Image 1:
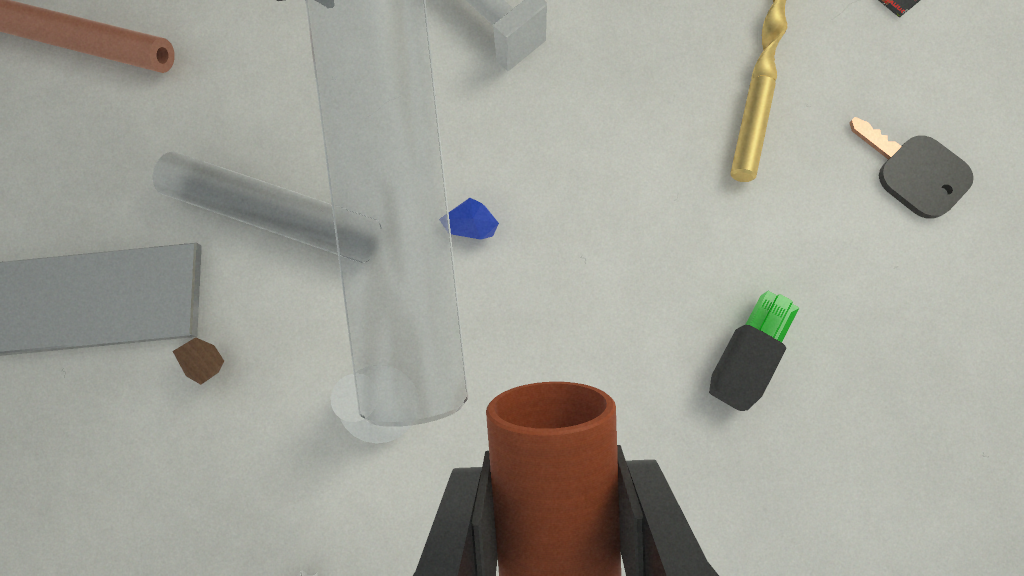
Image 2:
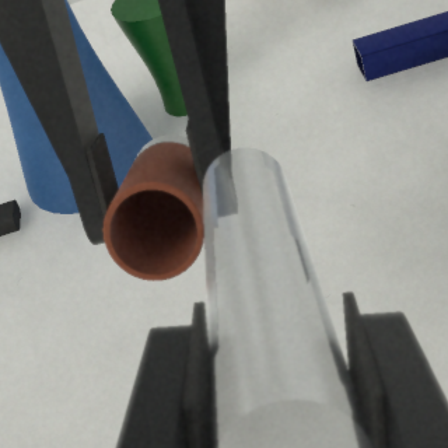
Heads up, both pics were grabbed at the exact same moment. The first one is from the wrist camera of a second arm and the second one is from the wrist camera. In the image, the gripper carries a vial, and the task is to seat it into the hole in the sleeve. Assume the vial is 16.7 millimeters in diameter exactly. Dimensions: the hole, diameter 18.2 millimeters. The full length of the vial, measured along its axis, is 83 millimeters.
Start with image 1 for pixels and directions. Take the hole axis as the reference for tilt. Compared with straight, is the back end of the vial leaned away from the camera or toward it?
Away from the camera
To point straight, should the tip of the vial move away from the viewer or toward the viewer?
away
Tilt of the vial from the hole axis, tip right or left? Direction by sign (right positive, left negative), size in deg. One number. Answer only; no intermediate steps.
1.5
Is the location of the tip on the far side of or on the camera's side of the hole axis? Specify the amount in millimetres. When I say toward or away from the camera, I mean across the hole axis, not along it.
3.6 mm to the camera's side
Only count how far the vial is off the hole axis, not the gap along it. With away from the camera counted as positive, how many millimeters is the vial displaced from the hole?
-3.6 mm
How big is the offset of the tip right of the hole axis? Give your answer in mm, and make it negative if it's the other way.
-21.3
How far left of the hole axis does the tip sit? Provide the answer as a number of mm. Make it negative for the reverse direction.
21.3
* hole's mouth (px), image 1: (550, 404)
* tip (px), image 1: (415, 409)
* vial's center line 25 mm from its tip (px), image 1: (395, 247)
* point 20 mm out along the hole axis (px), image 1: (543, 283)
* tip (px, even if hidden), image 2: (244, 186)
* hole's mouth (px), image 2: (153, 232)
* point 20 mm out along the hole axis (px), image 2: (141, 268)
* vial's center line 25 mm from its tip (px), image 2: (253, 237)
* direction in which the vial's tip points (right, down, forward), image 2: [0.01, -0.19, 0.98]
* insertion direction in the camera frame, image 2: [0.07, -0.11, 0.99]
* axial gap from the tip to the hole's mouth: 2.7 mm
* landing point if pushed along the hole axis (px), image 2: (244, 182)
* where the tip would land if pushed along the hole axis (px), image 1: (416, 425)
